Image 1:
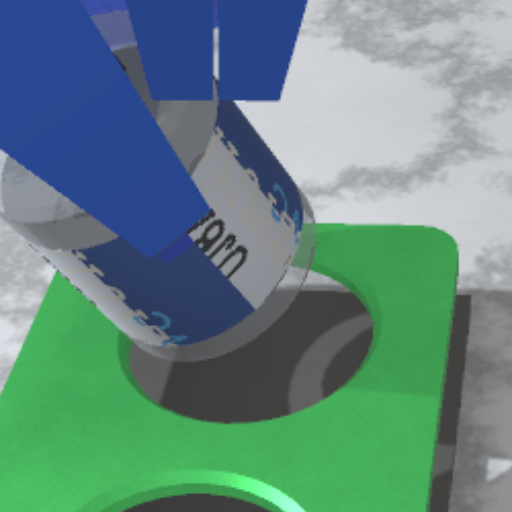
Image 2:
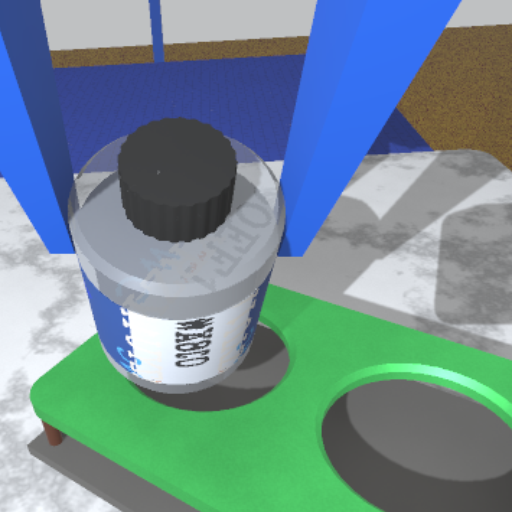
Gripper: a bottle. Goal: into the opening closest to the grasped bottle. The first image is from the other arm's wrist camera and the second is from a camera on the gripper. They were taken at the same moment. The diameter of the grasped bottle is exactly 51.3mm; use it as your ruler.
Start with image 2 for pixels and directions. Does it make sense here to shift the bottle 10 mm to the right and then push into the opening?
Not yet. Swing the bottle's top 3° to the left and 24° away from the viewer, pivoting on its bottom. Then make that move, and guide it straight in.

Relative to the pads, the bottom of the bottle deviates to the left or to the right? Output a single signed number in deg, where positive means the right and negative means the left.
0
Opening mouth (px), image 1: [248, 327]
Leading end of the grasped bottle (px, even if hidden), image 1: [218, 266]
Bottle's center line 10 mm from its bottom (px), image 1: [197, 243]
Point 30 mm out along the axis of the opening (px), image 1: [230, 224]
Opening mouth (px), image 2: [206, 347]
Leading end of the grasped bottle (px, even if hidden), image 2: [176, 323]
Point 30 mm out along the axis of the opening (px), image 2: [203, 273]
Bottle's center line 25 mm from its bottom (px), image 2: [176, 282]
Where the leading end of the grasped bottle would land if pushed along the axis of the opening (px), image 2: [178, 351]
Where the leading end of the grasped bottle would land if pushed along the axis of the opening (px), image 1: [225, 306]

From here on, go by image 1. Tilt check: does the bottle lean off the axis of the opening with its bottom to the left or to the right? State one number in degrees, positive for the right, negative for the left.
21

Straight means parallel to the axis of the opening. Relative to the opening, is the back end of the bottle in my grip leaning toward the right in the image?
No
